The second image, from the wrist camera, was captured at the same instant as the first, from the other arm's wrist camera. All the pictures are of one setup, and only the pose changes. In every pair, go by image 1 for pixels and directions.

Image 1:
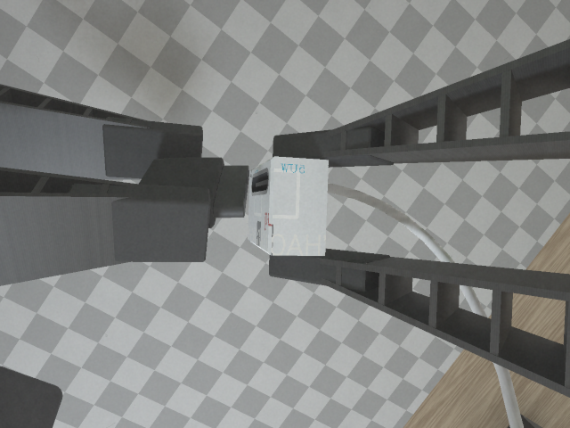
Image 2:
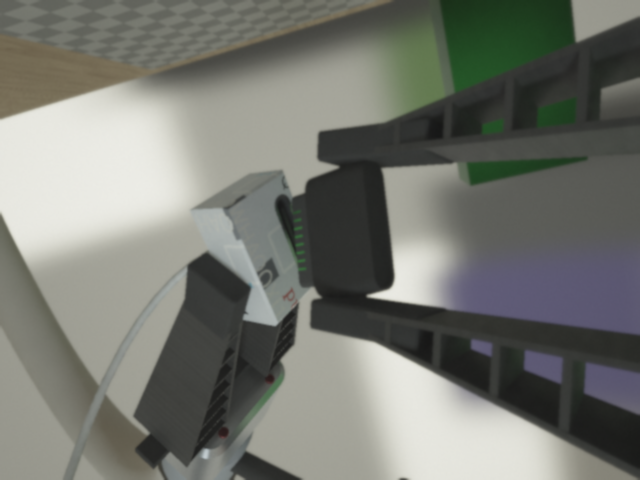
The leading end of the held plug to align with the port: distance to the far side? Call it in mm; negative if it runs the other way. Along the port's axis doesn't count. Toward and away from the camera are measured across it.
-0.8
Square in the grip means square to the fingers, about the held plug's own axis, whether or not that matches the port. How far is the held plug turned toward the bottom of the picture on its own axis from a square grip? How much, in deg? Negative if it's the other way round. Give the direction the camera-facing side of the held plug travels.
-1
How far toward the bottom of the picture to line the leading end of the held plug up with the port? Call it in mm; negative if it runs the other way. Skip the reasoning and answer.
-2.0
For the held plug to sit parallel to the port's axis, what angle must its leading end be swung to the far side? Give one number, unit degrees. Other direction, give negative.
12
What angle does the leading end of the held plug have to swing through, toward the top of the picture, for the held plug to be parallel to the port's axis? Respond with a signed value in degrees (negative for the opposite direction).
-3
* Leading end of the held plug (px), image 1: (246, 189)
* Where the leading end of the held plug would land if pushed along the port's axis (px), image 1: (258, 189)
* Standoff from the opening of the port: 3.7 mm

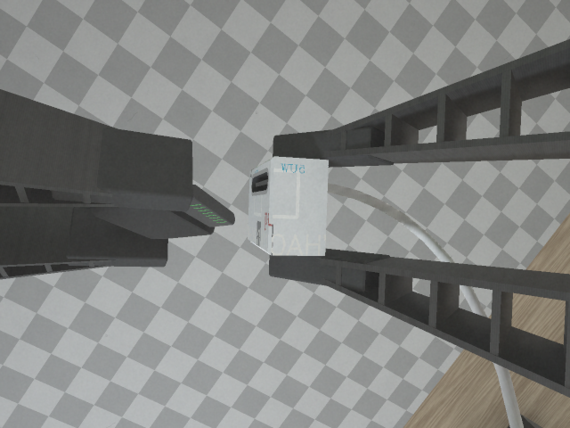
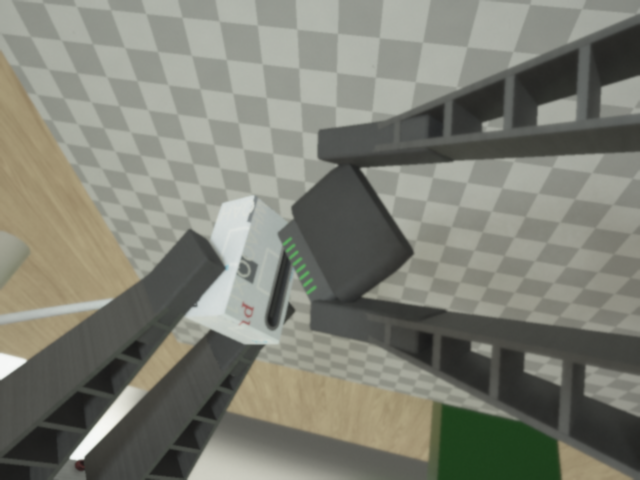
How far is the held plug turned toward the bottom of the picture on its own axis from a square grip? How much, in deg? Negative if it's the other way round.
11
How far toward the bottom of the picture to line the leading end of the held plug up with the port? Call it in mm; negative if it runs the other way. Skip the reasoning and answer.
-7.7
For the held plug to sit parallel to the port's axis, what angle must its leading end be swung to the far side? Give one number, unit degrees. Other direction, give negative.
29
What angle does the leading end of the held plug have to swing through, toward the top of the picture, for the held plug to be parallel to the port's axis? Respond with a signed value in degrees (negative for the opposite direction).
-9
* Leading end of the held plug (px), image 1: (216, 206)
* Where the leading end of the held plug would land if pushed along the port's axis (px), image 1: (258, 207)
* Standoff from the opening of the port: 12.9 mm

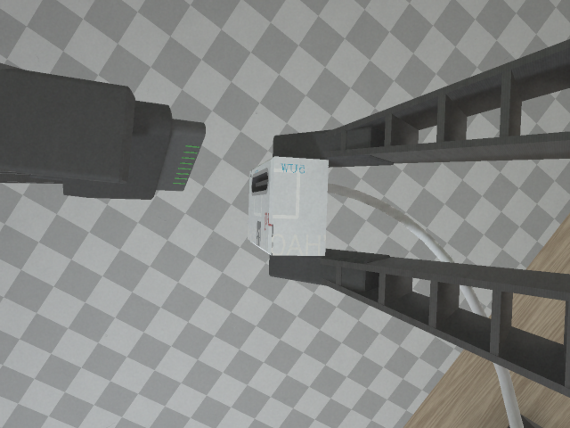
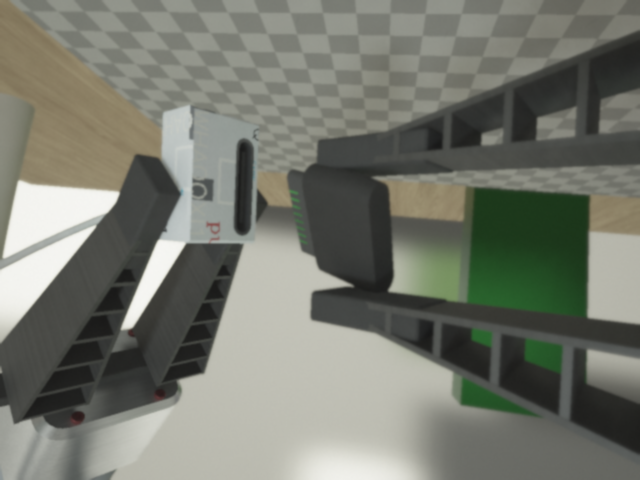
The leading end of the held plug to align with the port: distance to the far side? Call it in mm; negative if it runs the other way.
7.4
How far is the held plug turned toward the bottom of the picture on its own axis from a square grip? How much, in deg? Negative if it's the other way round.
-31
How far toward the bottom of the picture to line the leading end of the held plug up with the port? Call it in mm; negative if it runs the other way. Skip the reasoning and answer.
5.7
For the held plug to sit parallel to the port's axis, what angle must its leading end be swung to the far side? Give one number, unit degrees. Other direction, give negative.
-14
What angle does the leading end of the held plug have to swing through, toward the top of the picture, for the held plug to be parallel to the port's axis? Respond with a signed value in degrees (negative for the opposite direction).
1
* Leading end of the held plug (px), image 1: (192, 160)
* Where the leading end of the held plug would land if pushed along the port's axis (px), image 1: (264, 164)
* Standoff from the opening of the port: 20.2 mm

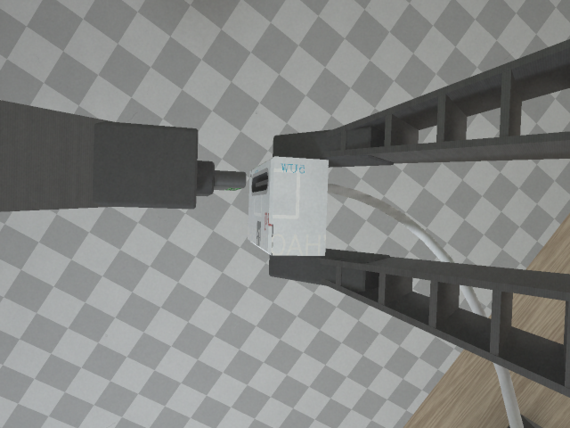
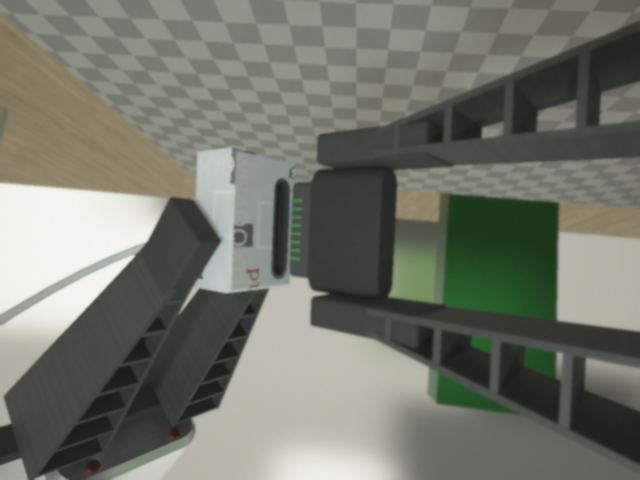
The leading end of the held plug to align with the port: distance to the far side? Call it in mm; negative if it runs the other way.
0.0
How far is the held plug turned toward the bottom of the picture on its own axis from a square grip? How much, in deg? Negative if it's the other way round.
0
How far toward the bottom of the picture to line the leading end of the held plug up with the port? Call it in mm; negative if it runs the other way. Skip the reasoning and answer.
0.0
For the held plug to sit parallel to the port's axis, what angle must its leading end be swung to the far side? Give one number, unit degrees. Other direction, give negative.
0
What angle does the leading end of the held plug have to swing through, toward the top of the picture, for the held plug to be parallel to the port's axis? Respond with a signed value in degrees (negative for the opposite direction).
0
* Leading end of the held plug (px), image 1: (240, 182)
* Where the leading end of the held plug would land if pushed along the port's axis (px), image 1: (259, 183)
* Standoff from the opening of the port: 5.9 mm

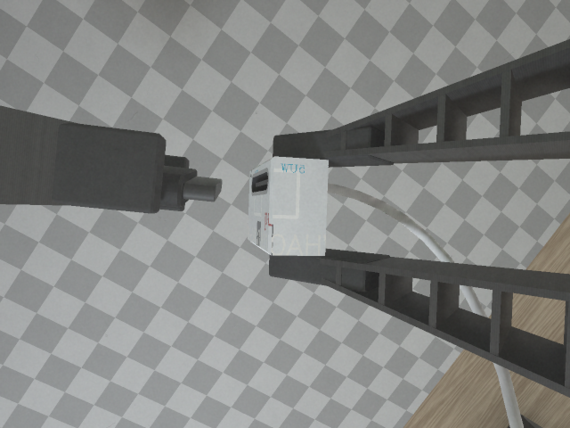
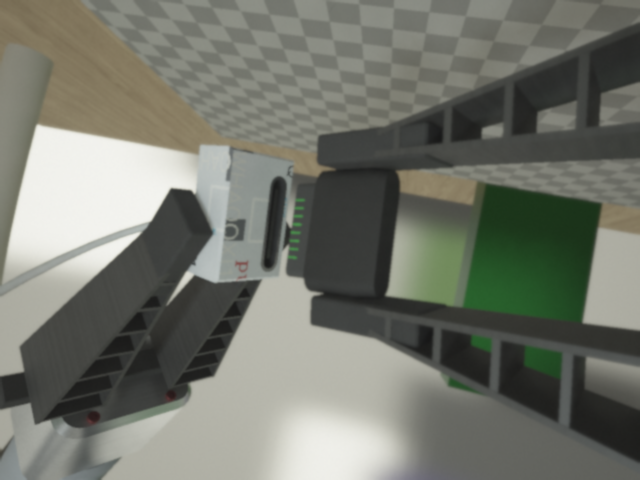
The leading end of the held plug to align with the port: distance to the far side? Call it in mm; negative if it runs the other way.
0.0
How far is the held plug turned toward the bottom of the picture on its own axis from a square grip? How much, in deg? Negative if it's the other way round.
9
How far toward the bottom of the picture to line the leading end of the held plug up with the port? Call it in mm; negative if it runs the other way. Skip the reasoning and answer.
-2.5
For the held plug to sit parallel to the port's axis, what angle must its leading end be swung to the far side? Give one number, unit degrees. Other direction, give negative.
7
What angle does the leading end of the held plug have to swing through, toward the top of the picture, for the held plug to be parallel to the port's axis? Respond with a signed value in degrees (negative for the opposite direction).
4
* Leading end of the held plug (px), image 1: (218, 189)
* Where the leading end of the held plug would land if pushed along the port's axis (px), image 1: (258, 191)
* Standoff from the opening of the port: 12.3 mm

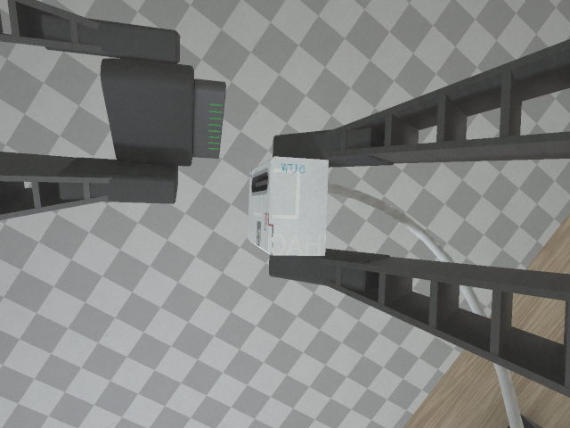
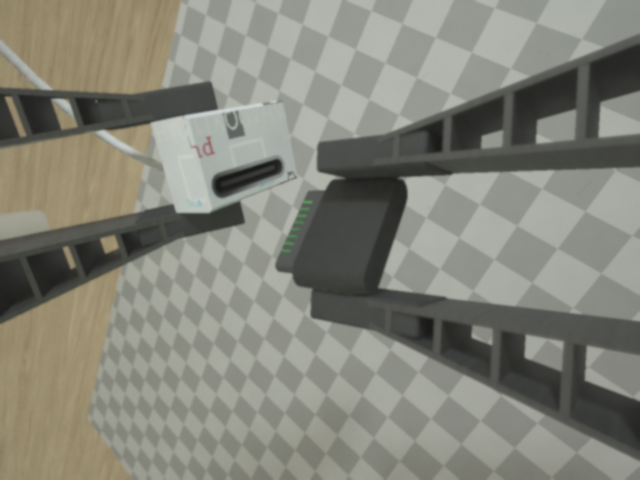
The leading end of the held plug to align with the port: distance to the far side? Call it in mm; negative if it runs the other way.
-3.8
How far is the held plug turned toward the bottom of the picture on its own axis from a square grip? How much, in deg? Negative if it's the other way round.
32
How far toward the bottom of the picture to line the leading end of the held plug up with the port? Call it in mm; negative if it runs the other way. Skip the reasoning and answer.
17.4
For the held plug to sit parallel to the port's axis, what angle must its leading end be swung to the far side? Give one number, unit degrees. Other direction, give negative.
0
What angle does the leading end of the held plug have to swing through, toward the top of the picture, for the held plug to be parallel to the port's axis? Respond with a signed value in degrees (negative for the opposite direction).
0
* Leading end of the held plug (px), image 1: (222, 123)
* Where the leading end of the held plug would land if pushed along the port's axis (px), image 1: (260, 126)
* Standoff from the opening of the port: 11.8 mm
